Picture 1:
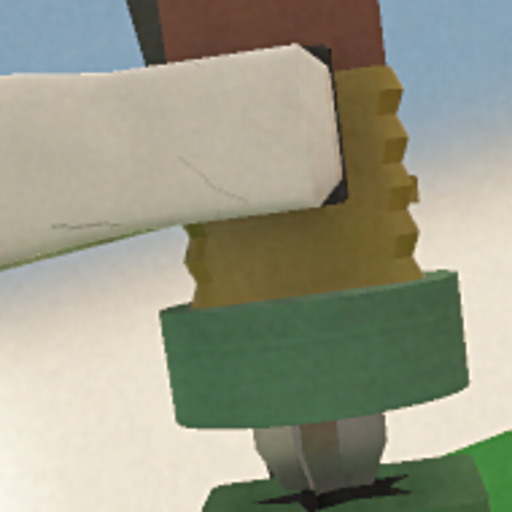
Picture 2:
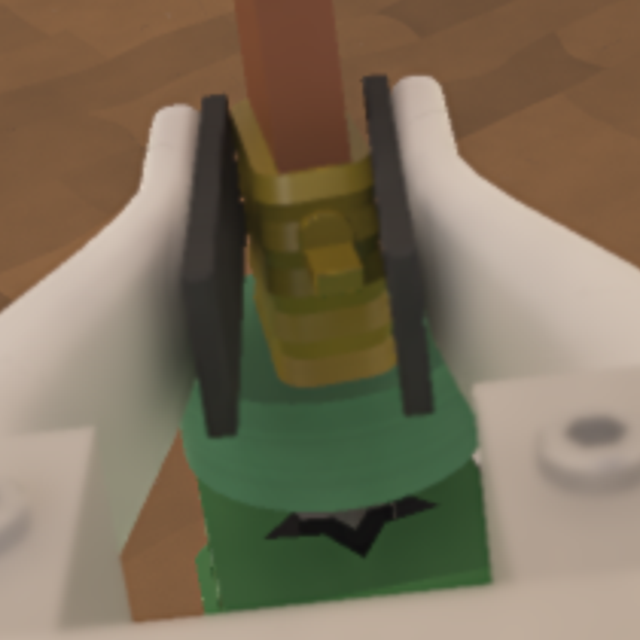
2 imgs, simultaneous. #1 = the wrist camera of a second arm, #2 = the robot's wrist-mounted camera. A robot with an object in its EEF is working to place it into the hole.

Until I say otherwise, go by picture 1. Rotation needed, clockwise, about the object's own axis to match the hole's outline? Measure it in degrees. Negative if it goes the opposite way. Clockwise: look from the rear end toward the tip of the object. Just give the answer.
0
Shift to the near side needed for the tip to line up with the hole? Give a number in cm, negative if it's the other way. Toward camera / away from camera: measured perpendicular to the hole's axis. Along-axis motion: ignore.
0.0
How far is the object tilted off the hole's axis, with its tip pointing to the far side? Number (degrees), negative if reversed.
0
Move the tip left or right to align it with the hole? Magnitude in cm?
0.1 cm right
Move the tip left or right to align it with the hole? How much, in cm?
0.1 cm right
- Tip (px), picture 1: (333, 483)
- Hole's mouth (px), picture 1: (340, 492)
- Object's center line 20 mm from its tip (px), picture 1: (304, 267)
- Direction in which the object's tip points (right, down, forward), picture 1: [0.13, 0.96, 0.27]
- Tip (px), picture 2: (346, 501)
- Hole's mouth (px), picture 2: (347, 506)
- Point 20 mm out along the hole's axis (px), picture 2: (320, 308)
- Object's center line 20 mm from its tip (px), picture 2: (319, 302)
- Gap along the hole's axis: 0.1 cm
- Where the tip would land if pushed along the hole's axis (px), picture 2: (347, 510)
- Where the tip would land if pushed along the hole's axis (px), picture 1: (334, 492)
